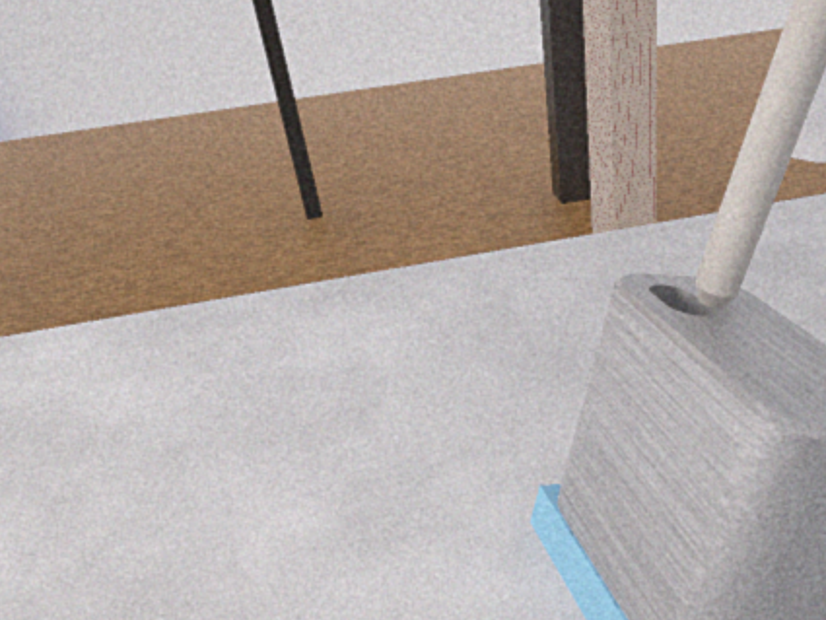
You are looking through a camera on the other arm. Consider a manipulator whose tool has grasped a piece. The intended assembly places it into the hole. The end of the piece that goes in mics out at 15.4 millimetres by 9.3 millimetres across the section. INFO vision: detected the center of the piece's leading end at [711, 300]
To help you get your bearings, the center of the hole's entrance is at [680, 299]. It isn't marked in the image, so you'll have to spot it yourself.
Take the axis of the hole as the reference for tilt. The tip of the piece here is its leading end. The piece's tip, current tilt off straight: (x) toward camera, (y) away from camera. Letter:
y

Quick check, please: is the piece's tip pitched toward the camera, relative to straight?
No
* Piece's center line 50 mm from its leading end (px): [798, 63]

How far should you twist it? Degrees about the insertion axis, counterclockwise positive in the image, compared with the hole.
+33

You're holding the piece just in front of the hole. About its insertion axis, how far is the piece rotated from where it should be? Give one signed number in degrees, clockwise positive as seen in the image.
+33°

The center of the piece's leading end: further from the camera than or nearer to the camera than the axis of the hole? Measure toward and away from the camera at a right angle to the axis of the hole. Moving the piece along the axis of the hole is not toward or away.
Further

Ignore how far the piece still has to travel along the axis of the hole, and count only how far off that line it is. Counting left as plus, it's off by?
-6 mm

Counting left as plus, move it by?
6 mm
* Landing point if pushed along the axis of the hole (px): [710, 301]
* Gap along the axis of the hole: 0 mm

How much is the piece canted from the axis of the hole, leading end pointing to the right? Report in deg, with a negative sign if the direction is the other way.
-2
